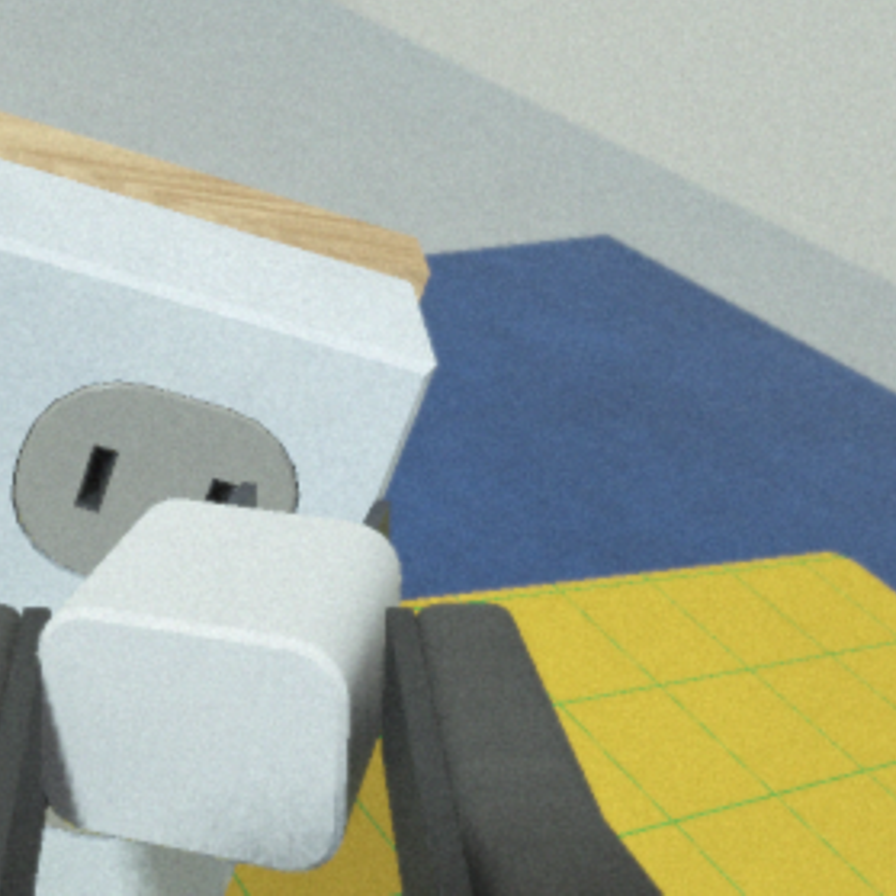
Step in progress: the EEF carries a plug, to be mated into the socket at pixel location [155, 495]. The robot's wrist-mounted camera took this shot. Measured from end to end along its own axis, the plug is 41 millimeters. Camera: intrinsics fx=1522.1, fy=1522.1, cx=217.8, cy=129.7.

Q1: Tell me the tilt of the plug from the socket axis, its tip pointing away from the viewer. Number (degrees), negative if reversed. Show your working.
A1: Tip at (315, 521)
30 mm back along its center line: (228, 668)
If it were straight, that would be at (339, 738)
The difference has a component of 56.6 px toward the viewer
At about 11.24 px/mm, that's 56.6 / 11.24 = 5.0 mm
Its tail end leans asin(5.0 / 30) = 10° that way, so its tip points away from the viewer
Answer: 10
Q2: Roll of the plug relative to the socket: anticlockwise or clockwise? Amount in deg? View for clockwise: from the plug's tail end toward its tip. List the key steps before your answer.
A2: Across its tip, its midline runs from (242, 512) to (390, 531)
Matched to the socket, that would run from (246, 490) to (385, 553)
So it's rolled about 18° anticlockwise
Answer: anticlockwise, 18 deg
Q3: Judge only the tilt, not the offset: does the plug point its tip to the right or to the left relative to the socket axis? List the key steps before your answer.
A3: Tip at (315, 521)
30 mm back along its center line: (228, 668)
If it were straight, that would be at (339, 738)
The difference has a component of 110.4 px to the left
At about 13.32 px/mm, that's 110.4 / 13.32 = 8.3 mm
Its tail end leans asin(8.3 / 30) = 16° that way, so its tip points to the right
Answer: right
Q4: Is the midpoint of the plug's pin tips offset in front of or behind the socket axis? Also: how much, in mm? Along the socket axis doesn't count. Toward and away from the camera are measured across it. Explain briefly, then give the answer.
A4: Tip at (315, 521), socket at (155, 495)
Gap along the axis ≈ 13.0 mm
Pushed straight in, it lands at (307, 452)
Its miss has a component of 40.6 px toward the viewer
Scale that way ≈ 8.67 px/mm
Offset = 40.6 / 8.67 = 4.7 mm
Answer: in front, 4.7 mm
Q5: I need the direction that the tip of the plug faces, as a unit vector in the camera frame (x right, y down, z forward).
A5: [0.28, -0.12, 0.95]
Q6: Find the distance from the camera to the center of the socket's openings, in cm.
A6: 16.1 cm
